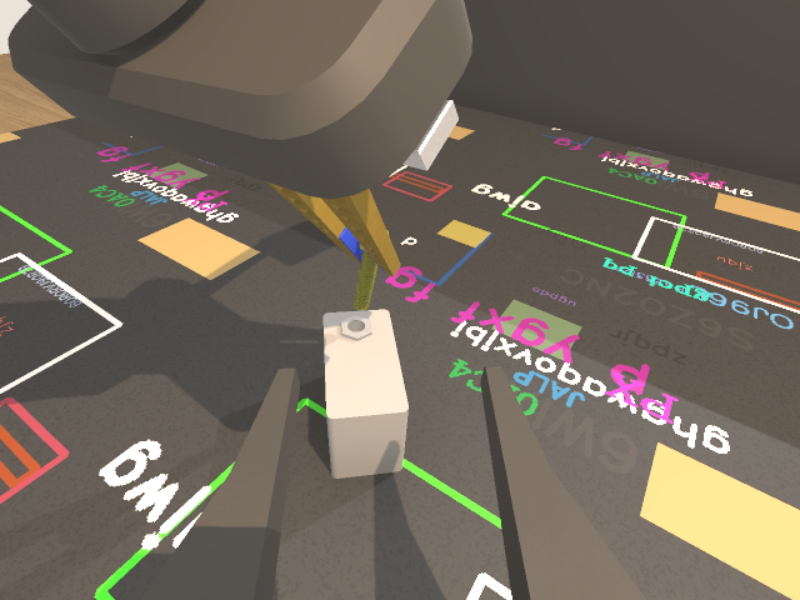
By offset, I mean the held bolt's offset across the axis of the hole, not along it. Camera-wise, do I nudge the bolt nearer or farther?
nearer

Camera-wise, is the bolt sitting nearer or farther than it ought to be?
farther

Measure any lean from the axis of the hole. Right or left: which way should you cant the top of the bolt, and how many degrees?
Left, 8 degrees

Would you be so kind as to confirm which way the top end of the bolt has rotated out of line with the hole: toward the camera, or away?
Toward

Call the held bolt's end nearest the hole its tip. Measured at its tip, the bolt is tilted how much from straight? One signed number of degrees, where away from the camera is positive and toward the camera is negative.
+8°

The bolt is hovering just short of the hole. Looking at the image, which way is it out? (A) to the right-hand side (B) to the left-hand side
A
